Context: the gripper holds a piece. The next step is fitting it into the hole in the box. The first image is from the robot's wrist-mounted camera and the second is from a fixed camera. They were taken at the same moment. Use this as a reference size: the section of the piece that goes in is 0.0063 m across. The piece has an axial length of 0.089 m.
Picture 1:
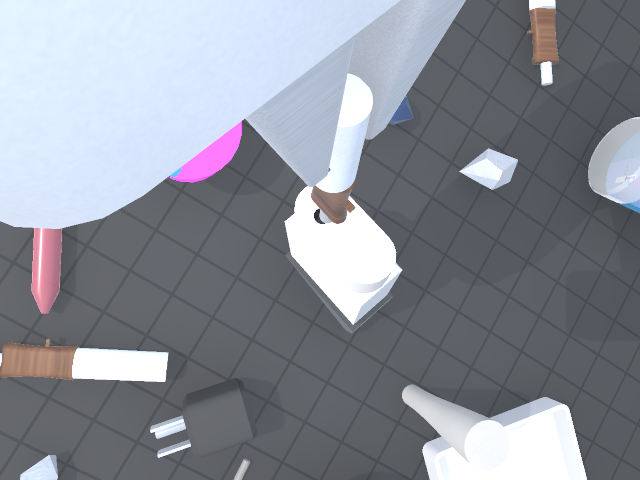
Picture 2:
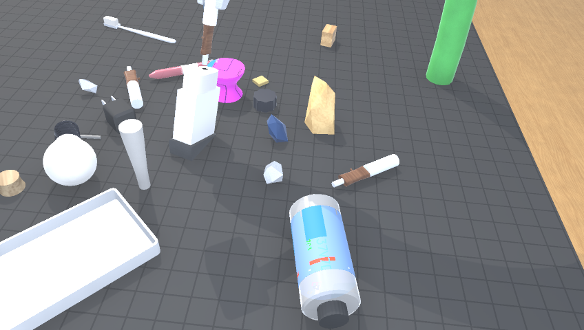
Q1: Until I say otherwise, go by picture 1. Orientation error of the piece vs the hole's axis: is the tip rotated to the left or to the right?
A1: left
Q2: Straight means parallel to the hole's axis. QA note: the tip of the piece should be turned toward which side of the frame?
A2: Right
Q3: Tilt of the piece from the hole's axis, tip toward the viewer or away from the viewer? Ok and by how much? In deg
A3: 1° away
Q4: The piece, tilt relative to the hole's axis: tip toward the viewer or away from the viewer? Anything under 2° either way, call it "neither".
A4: neither
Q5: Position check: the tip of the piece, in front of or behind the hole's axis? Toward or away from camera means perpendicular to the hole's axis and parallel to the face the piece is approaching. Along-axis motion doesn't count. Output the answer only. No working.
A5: in front
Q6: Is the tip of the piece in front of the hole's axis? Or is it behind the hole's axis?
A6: in front
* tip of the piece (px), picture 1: [327, 216]
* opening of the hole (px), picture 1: [322, 215]
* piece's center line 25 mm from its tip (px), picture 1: [330, 193]
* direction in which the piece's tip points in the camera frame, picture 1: [-0.03, 0.28, 0.96]
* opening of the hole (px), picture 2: [205, 68]
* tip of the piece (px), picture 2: [204, 64]
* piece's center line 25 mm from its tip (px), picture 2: [207, 42]
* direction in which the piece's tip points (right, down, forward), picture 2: [-0.21, 0.87, 0.45]
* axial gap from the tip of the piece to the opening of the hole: 5.7 mm
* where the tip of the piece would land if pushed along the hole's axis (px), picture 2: [203, 69]
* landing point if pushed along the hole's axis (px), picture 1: [327, 220]
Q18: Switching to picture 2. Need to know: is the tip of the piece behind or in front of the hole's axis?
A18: in front
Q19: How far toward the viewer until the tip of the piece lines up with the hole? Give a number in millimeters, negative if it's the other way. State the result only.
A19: -2.5
